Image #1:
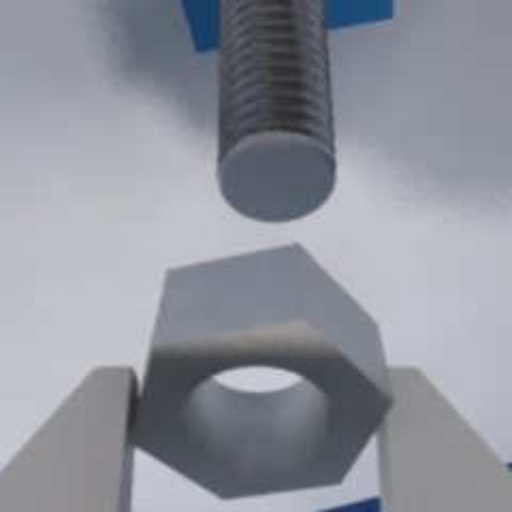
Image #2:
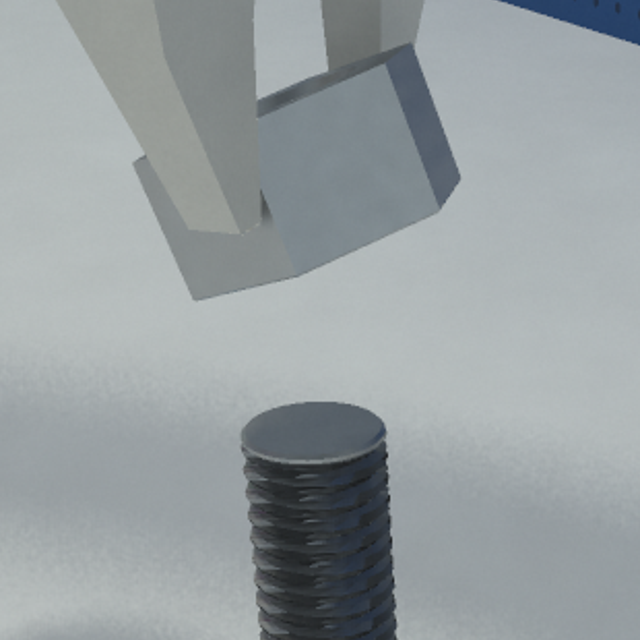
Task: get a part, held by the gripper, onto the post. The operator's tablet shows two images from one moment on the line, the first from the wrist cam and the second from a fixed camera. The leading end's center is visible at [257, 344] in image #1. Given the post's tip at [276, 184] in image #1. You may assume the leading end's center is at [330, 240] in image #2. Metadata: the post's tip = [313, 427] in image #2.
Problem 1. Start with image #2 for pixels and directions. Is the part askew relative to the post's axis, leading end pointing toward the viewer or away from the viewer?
Toward
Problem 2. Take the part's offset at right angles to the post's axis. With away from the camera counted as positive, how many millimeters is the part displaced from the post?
-5 mm
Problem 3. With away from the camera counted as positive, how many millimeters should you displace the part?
5 mm
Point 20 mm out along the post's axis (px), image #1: [279, 288]
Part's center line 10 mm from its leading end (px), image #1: [257, 388]
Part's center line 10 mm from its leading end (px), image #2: [298, 159]
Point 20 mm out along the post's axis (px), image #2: [301, 277]
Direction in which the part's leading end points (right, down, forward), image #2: [0.35, 0.84, 0.42]
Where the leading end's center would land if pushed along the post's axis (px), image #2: [343, 441]
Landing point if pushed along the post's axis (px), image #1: [256, 210]
